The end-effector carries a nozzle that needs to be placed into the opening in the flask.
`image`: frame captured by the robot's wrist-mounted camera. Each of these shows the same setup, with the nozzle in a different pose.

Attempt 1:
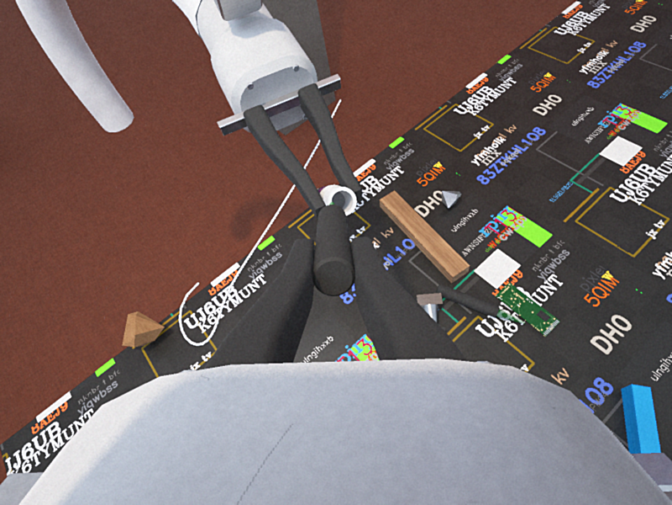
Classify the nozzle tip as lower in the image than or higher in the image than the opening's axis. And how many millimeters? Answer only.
1.0 mm lower
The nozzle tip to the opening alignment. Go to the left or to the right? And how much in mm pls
6.5 mm right
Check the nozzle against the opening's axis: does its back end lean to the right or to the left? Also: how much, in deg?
6.6 deg left
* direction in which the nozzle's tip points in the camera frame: [-0.02, -0.35, 0.94]
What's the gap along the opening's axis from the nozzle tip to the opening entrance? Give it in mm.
Hard to tell when looking along the axis: about 0 to 13 mm. A side view would settle it.

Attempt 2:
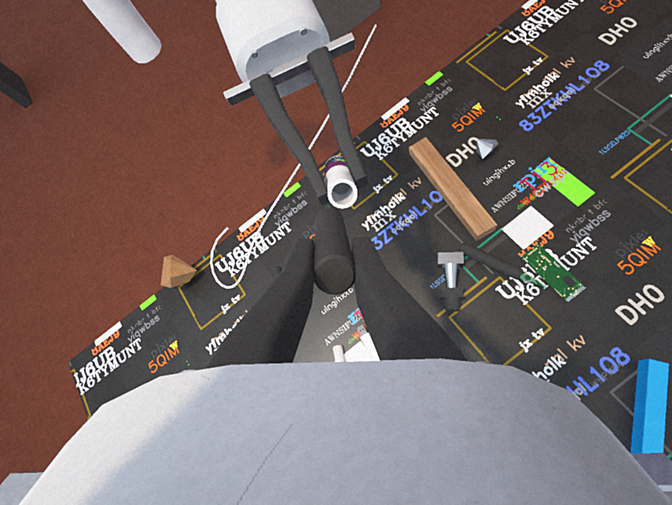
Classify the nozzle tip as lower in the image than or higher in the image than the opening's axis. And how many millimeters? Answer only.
7.5 mm lower
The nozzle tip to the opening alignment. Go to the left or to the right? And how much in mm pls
8.2 mm right
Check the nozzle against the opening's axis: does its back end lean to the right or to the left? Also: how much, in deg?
1.0 deg right
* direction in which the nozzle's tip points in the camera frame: [-0.04, -0.33, 0.94]
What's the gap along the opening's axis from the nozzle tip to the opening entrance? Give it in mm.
Hard to tell when looking along the axis: about 0 to 10 mm. A side view would settle it.
